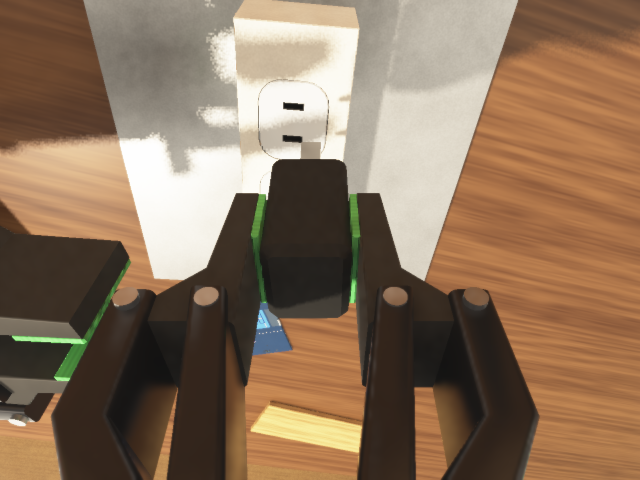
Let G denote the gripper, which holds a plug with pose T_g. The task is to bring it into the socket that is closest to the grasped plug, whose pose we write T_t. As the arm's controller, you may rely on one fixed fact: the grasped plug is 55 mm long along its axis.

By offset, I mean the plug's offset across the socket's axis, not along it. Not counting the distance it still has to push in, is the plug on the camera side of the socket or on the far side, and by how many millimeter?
On the far side, 3 mm.
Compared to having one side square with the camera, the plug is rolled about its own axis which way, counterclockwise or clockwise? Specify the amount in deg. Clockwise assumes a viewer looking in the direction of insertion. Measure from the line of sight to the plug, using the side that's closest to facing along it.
3° counterclockwise
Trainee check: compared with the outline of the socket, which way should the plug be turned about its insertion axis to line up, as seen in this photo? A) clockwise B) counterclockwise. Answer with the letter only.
A
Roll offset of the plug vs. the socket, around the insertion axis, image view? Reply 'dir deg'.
ccw 5
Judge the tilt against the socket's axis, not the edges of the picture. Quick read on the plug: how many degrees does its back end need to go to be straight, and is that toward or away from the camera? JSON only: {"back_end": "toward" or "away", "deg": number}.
{"back_end": "toward", "deg": 5}
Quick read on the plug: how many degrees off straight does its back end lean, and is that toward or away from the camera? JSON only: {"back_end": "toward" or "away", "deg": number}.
{"back_end": "away", "deg": 5}
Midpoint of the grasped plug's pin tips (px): (311, 159)
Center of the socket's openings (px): (293, 123)
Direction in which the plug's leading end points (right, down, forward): [0.00, -0.71, 0.71]
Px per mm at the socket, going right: 2.8
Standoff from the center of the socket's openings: 19 mm
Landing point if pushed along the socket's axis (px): (312, 132)
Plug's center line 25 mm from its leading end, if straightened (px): (309, 203)
